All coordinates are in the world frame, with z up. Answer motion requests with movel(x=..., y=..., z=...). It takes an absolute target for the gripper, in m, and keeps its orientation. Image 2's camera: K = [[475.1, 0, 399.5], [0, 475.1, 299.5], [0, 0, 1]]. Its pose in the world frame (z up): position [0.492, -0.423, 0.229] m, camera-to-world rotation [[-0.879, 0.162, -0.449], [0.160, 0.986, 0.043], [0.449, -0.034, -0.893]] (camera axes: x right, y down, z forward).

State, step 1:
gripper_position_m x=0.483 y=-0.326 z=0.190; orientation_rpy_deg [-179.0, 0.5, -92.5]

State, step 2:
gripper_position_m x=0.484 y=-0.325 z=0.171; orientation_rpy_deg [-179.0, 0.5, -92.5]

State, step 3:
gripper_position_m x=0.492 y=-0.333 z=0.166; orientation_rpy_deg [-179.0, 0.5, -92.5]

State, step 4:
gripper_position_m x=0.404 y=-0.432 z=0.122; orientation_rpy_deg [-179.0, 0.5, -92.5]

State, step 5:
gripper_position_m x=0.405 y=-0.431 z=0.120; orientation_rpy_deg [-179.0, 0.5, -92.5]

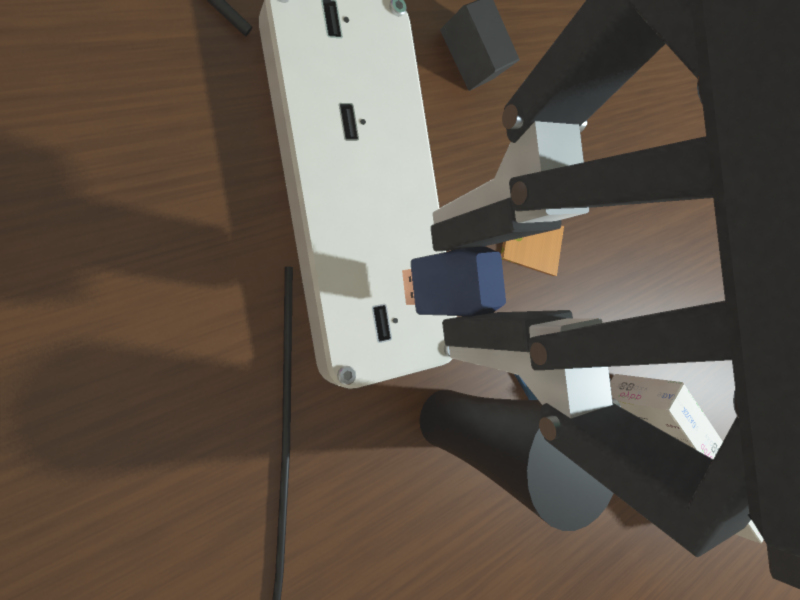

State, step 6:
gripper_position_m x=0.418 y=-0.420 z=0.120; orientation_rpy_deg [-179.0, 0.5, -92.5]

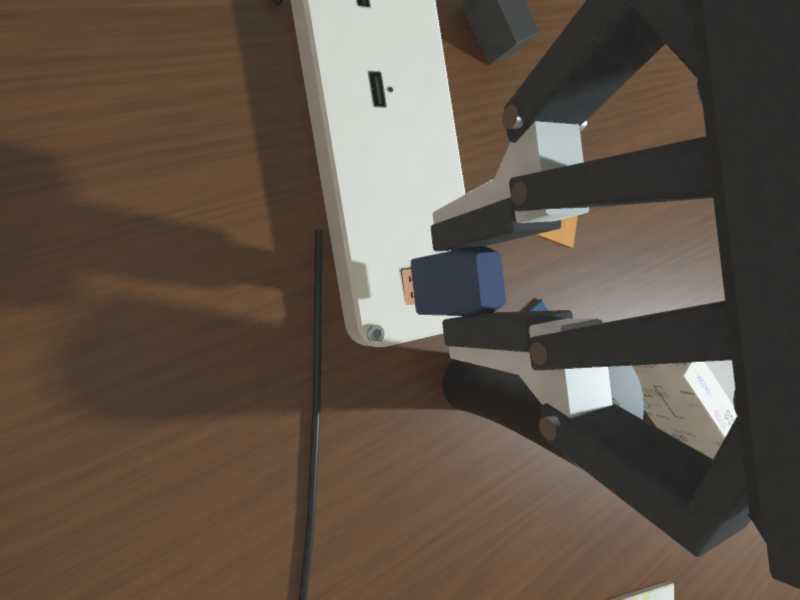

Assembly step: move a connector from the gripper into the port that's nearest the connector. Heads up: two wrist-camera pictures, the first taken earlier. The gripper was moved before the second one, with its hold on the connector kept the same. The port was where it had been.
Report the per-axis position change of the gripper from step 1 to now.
x=-0.065 y=-0.094 z=-0.070

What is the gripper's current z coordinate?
0.120 m

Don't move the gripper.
movel(x=0.418, y=-0.420, z=0.120)
